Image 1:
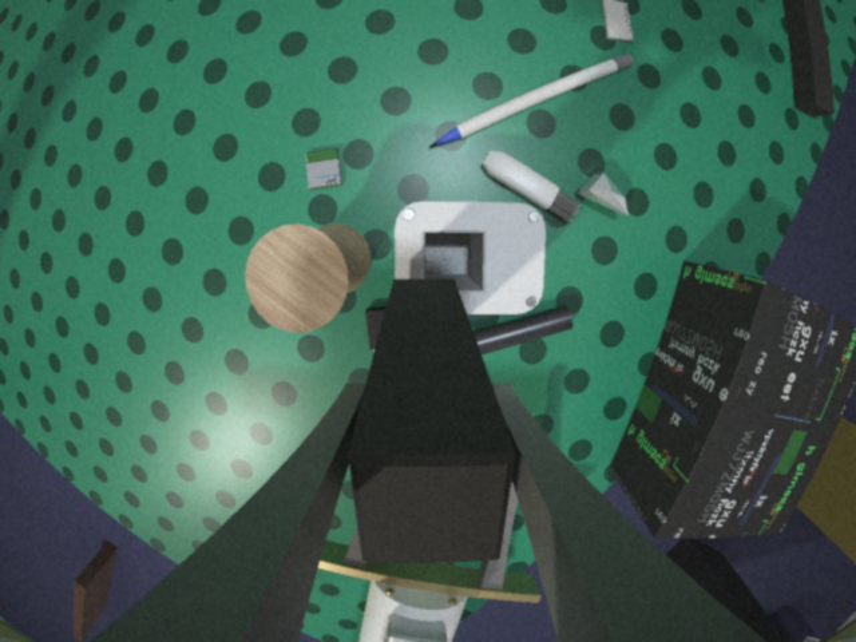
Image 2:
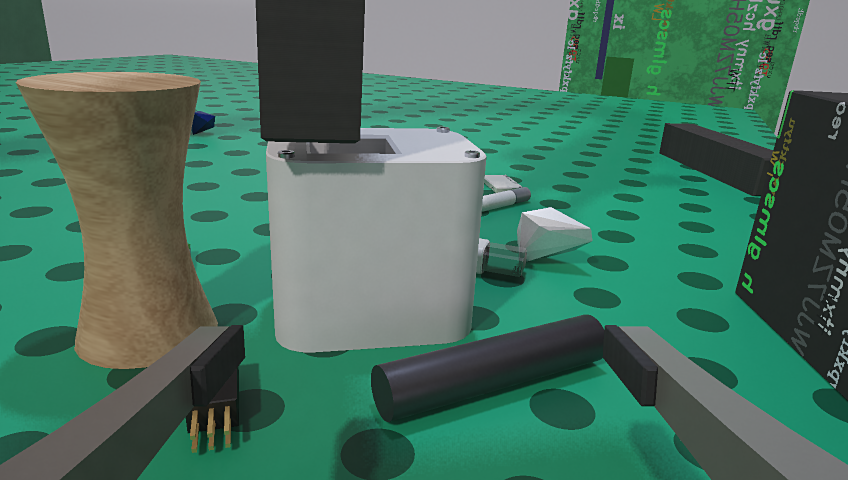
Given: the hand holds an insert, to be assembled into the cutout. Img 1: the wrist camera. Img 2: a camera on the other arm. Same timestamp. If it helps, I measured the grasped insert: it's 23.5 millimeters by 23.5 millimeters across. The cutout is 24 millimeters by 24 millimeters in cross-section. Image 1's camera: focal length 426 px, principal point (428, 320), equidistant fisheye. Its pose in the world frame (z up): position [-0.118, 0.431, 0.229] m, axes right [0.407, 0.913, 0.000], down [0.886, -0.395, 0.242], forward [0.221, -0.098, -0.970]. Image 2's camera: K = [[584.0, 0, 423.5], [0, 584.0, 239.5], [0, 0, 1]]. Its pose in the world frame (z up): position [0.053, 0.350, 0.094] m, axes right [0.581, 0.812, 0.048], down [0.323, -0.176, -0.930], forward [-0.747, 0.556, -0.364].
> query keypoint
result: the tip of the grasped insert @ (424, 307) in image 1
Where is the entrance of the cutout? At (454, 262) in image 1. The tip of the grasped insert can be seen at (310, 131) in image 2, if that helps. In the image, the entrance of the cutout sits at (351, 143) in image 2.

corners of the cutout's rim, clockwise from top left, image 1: (424, 232), (484, 232), (482, 291), (424, 291)
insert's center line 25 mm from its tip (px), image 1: (424, 327)
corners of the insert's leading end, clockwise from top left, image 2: (269, 119), (347, 121), (354, 143), (266, 141)
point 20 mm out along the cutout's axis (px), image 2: (351, 73)
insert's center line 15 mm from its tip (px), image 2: (310, 71)
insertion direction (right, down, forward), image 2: [-0.05, 0.93, 0.36]
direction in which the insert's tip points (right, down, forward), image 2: [-0.08, 0.90, 0.42]
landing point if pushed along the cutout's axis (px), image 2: (310, 157)
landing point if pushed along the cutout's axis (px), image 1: (424, 303)

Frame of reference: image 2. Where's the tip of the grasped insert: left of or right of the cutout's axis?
left

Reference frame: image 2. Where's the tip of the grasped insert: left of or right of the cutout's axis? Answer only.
left

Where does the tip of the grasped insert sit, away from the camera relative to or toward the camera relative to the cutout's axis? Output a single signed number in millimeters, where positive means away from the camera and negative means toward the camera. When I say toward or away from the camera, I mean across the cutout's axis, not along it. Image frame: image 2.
-17.8

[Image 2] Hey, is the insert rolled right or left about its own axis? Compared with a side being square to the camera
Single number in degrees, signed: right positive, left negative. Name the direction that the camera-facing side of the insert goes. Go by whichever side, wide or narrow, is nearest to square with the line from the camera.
1

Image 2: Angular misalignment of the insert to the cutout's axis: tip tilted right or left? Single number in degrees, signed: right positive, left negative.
-1

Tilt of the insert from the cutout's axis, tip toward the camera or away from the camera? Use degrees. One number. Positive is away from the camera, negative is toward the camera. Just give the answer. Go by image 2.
4

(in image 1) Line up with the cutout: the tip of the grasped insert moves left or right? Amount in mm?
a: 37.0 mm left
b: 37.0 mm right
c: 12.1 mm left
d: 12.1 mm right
d

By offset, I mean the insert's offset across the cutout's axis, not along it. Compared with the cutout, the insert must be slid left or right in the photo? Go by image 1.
Right
